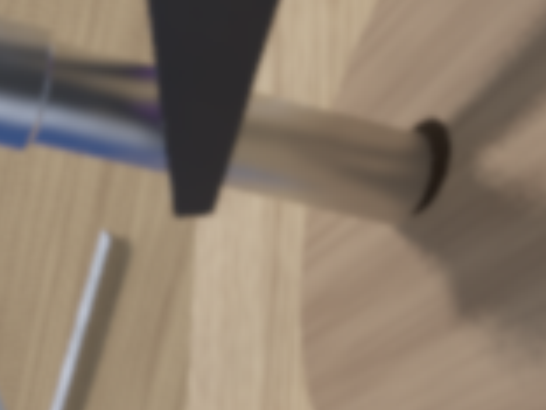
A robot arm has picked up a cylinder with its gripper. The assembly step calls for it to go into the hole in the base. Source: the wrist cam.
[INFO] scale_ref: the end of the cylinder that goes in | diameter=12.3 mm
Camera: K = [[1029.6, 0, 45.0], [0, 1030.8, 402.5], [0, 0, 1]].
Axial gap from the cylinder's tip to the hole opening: 1 mm
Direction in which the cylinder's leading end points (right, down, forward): [0.96, 0.16, 0.23]
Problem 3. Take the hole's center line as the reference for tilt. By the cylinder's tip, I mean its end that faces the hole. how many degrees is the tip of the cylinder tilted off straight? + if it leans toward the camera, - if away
+2°
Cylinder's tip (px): (402, 179)
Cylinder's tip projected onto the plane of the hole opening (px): (406, 179)
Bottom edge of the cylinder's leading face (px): (388, 225)
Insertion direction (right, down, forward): [0.96, 0.10, 0.26]
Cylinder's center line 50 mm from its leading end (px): (38, 91)
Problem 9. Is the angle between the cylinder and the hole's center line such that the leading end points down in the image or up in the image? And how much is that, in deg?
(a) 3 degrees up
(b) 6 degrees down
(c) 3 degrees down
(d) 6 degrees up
c
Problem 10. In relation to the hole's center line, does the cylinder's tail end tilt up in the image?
Yes
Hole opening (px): (420, 167)
